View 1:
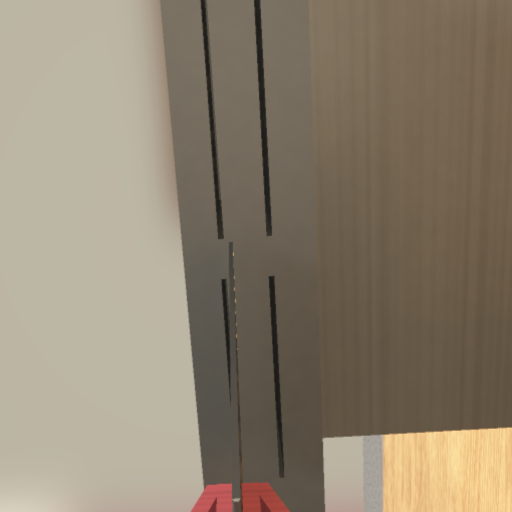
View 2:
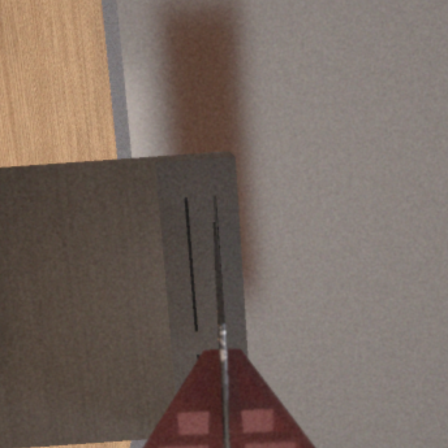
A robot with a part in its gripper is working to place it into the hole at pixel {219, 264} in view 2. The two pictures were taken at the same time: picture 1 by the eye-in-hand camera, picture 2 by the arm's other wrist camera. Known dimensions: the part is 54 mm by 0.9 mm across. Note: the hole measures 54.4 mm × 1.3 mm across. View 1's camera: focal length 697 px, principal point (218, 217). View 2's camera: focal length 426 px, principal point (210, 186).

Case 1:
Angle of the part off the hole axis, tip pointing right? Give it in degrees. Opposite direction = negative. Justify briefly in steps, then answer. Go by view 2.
Tip at (217, 289)
50 mm back along its center line: (221, 357)
If it were straight, that would be at (221, 357)
The difference has a component of 0.0 px left
At about 3.67 px/mm, that's 0.0 / 3.67 = 0.0 mm
Its back end leans asin(0.0 / 50) = 0° that way
Answer: 0
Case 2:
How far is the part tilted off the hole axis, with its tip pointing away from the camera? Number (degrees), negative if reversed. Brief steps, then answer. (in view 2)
If it were straight, the part would be seen about 21° from end-on
It's seen about 21° from end-on
Its back end leans 21 - 21 = 0°
Answer: 0
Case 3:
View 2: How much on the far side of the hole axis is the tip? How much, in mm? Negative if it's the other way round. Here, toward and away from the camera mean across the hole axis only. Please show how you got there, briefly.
View 2: tip at (217, 289), hole at (219, 264)
View 1: tip at (235, 350), hole at (231, 384)
Let g be the gap along the axis, d the offset away from view 2's camera, and s the offset to the right in view 2
s ≈ -1.6 mm
In view 2 it looks 9.6 mm out along the axis: 0.31 g + 0.95 d + 0.01 s = 9.6
In view 1 it looks -7.7 mm out along the axis: 0.5 g - 0.87 d + 0.05 s = -7.7
Solving: g = 1.5 mm, d = 9.6 mm
Answer: 9.6
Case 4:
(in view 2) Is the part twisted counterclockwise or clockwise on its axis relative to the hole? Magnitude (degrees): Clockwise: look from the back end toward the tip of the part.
clockwise, 1°
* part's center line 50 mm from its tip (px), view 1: (239, 491)
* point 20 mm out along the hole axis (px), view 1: (232, 432)
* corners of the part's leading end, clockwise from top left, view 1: (228, 247), (232, 247), (241, 444), (237, 445)
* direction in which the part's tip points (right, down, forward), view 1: [0.01, -0.28, 0.96]
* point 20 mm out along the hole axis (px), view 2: (221, 282)
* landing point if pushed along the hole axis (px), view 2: (217, 288)
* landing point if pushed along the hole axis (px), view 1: (235, 347)
